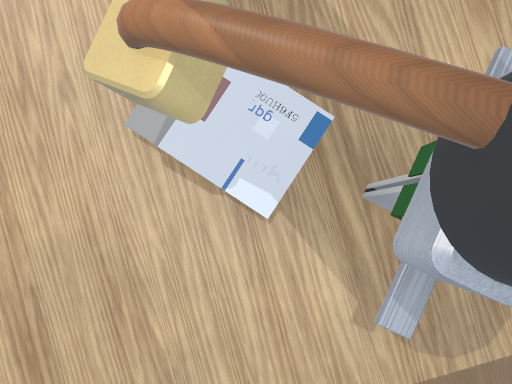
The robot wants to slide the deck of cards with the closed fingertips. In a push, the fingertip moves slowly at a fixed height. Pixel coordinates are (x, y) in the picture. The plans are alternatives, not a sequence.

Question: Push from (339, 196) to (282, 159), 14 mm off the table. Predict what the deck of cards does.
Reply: It slides along with almost no turn.

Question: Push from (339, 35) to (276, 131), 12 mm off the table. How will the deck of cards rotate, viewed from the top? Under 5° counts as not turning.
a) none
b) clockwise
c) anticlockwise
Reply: b

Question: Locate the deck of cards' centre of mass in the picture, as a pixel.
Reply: (230, 124)

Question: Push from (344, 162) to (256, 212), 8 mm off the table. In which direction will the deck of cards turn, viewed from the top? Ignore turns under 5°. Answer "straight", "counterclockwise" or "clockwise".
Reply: clockwise

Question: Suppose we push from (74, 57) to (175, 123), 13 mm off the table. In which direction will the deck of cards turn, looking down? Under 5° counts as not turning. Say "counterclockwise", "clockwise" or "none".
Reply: counterclockwise

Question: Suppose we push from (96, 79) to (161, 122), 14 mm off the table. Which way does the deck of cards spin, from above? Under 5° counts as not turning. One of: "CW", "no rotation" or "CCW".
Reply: CCW
